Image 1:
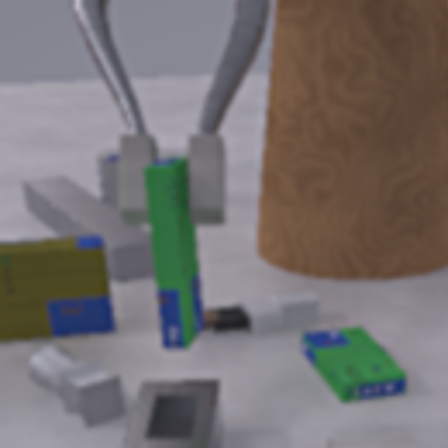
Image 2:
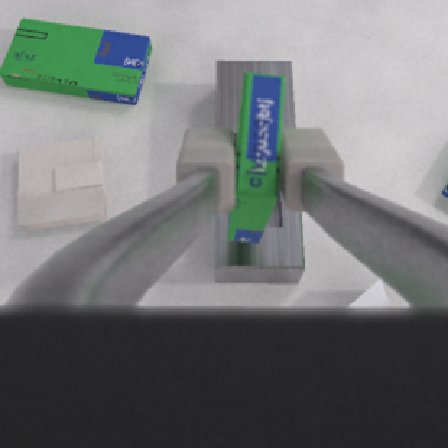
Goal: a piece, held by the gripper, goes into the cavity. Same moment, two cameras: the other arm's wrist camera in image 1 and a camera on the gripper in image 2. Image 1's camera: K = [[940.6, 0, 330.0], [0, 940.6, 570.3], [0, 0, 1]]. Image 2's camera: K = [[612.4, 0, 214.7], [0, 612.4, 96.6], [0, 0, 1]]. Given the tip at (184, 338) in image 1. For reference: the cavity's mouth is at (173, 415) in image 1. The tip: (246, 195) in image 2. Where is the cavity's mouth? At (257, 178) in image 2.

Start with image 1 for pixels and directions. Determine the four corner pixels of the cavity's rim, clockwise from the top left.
(155, 394), (199, 394), (191, 439), (144, 439)

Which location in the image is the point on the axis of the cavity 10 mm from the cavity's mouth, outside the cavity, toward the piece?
(169, 385)

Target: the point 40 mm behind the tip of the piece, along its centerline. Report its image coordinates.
(171, 198)

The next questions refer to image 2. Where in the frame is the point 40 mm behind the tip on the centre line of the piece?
(257, 147)

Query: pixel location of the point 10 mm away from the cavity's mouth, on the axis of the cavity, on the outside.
(259, 165)

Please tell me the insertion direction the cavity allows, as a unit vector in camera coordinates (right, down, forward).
[0.01, 0.49, 0.87]

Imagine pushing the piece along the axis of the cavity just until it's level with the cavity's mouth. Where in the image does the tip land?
(243, 218)

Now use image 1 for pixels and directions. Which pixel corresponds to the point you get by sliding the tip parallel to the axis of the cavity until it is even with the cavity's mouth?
(190, 397)

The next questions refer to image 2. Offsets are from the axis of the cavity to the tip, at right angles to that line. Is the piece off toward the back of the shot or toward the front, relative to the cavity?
Toward the front

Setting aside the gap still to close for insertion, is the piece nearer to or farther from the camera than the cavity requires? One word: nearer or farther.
nearer

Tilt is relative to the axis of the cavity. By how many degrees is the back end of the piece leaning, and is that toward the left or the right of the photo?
2°, toward the right.

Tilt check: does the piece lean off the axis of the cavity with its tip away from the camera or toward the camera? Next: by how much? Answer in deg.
away, 7°

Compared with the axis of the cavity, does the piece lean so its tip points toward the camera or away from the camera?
away

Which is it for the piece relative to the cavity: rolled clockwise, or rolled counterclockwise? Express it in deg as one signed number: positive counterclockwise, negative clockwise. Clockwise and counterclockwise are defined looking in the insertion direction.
-5

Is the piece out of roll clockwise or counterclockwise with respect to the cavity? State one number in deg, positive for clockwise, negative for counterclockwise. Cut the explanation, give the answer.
5

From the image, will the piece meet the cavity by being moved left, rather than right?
No

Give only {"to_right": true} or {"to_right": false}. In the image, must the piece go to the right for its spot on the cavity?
{"to_right": true}

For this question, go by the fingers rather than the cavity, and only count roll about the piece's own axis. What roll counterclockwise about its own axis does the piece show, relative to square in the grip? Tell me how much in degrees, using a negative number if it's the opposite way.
-5

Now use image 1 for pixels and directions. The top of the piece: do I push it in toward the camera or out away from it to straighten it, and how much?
In toward the camera, 7 degrees

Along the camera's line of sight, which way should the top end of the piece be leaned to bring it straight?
Toward the camera
